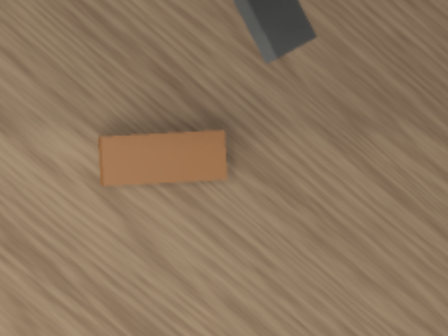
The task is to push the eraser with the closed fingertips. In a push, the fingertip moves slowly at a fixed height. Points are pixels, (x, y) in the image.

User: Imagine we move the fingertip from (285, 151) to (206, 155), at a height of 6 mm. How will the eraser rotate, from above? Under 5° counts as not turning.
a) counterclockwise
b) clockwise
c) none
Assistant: c
